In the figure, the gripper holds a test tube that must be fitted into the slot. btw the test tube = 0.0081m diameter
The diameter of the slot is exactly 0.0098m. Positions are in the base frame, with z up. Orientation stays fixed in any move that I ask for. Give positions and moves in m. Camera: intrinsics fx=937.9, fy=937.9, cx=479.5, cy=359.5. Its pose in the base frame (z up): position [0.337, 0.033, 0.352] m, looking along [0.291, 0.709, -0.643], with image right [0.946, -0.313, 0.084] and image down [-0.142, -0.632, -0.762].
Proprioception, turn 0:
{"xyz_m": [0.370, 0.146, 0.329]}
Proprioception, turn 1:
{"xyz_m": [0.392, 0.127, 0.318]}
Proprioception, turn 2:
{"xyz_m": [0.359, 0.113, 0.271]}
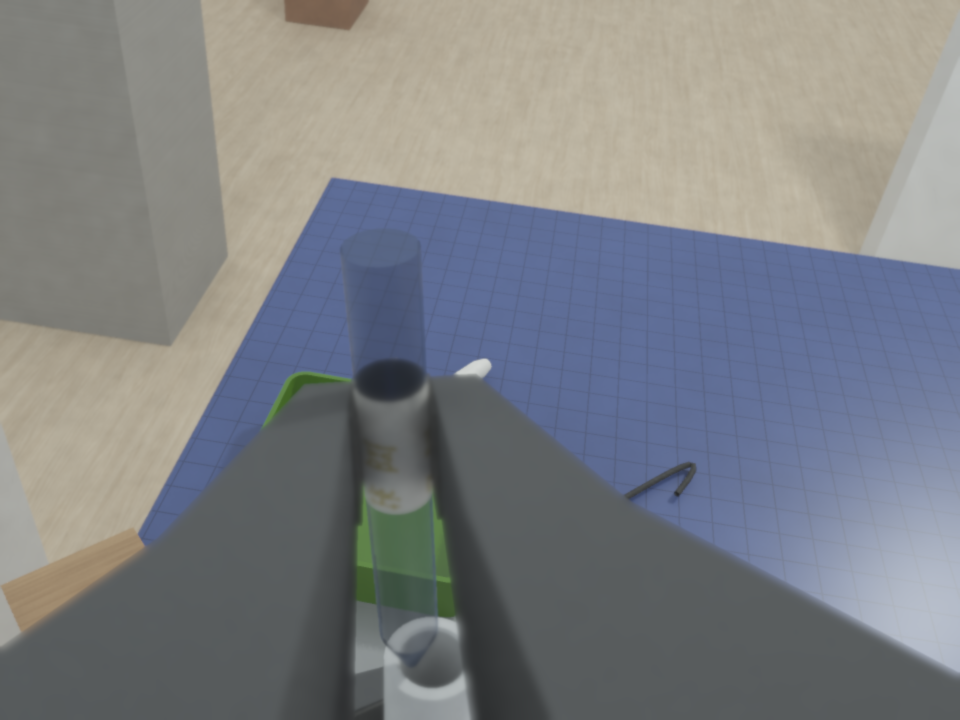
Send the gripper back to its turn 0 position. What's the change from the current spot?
[0.011, 0.033, 0.058]
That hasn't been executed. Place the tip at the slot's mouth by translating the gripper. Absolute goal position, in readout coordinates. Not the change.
[0.362, 0.113, 0.271]
